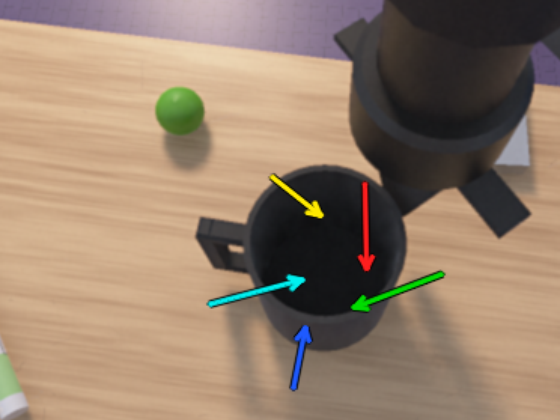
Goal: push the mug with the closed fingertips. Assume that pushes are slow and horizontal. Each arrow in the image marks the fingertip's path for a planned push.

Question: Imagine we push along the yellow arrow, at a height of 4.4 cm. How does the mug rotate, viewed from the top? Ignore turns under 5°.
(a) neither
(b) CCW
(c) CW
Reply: c
